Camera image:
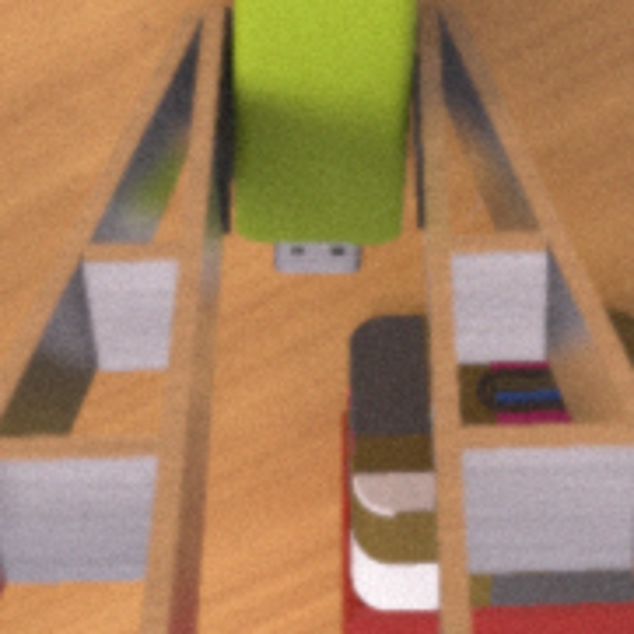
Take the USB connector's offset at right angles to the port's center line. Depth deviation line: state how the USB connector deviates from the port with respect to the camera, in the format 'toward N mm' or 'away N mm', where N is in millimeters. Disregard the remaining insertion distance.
toward 4.0 mm
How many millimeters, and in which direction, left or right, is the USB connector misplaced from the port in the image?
20.9 mm, left
